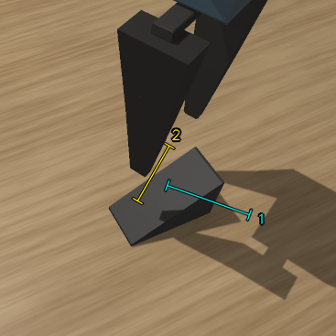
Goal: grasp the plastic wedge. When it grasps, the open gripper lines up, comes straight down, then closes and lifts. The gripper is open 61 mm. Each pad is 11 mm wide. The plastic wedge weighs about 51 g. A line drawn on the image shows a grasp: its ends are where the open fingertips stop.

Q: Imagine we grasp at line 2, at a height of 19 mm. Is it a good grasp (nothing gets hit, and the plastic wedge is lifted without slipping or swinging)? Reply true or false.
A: false
